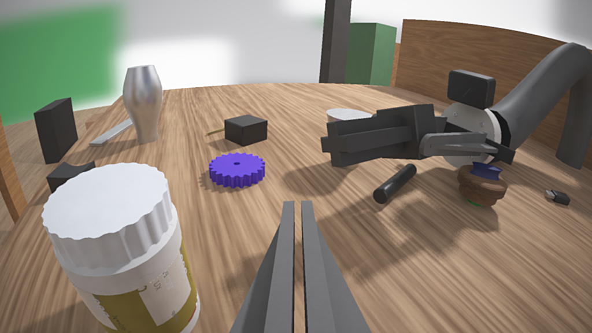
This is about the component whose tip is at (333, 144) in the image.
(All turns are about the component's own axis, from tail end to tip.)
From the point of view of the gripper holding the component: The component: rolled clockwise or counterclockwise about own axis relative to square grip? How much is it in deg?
Clockwise, 21.5°
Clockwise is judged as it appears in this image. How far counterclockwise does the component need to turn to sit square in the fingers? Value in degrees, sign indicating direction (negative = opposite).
-21.5
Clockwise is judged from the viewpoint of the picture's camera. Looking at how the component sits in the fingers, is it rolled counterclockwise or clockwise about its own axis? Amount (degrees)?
Counterclockwise, 21.5°
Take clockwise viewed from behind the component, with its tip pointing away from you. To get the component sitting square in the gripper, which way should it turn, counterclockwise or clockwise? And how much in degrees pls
Counterclockwise, 21.5°
